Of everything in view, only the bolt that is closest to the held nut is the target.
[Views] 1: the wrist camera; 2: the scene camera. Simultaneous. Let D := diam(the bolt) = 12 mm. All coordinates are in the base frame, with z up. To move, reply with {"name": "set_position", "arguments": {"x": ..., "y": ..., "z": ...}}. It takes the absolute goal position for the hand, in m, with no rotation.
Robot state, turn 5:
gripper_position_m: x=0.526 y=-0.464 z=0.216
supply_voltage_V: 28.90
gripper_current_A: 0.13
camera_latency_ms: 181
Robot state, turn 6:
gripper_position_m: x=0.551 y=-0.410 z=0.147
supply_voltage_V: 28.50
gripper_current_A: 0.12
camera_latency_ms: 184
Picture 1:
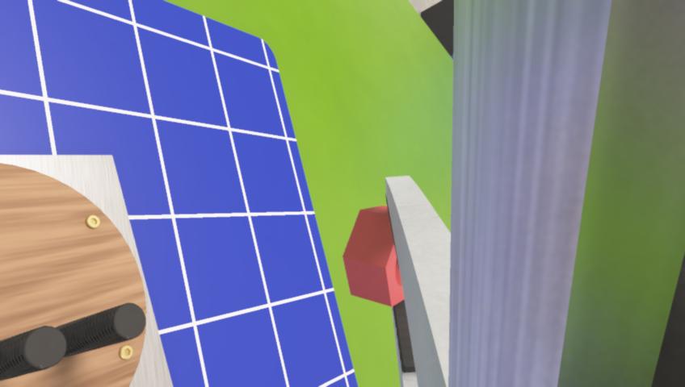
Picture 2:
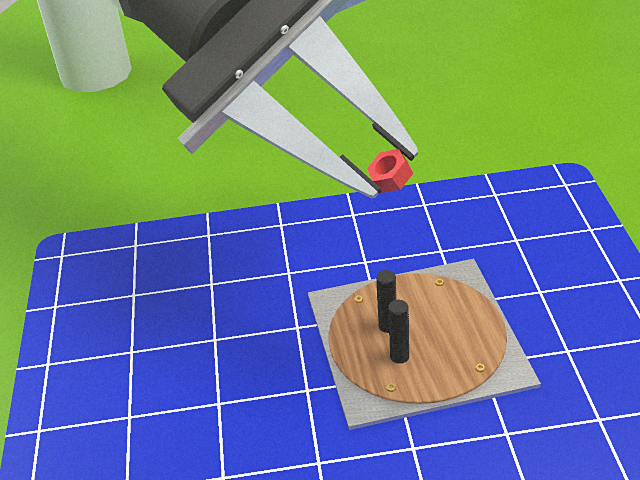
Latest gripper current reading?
0.12 A
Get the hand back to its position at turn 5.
{"name": "set_position", "arguments": {"x": 0.526, "y": -0.464, "z": 0.216}}
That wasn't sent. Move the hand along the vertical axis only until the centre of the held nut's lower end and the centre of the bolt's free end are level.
{"name": "set_position", "arguments": {"x": 0.551, "y": -0.410, "z": 0.054}}
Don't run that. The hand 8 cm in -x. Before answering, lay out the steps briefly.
Now at x=0.551 y=-0.410 z=0.147
Move by x=-0.080 y=0.000 z=0.000
x: 0.551 - 0.080 = 0.471
y: -0.410 + 0.000 = -0.410
z: 0.147 + 0.000 = 0.147
Final answer: {"name": "set_position", "arguments": {"x": 0.471, "y": -0.410, "z": 0.147}}
